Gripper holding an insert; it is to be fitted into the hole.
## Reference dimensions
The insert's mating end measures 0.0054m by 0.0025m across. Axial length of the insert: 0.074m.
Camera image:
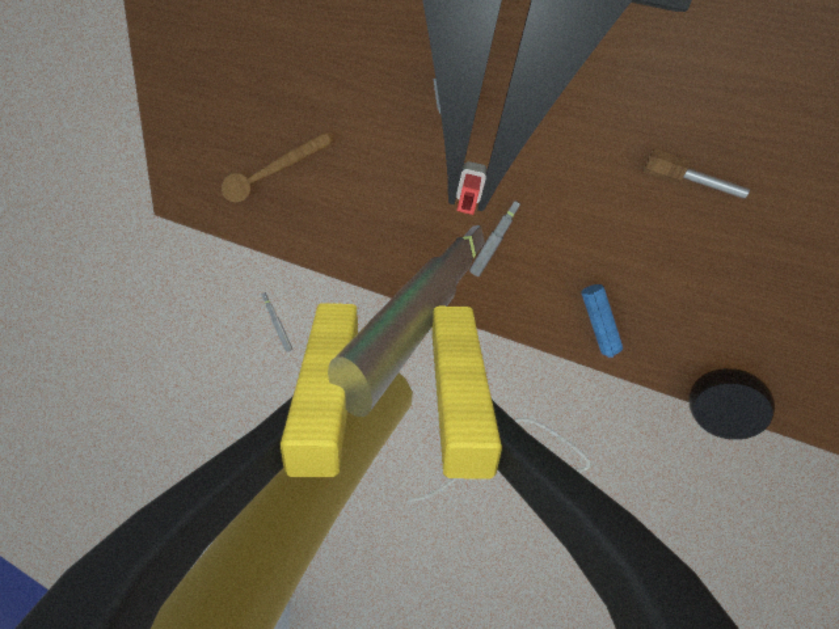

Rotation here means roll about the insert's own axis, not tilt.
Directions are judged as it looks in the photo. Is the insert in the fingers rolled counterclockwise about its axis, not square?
yes
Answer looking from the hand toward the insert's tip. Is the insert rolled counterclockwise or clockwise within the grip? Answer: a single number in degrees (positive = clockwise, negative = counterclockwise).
-18.2
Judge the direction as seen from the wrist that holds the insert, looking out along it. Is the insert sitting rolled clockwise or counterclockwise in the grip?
counterclockwise
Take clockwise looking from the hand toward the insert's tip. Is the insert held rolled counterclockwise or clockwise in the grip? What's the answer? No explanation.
counterclockwise
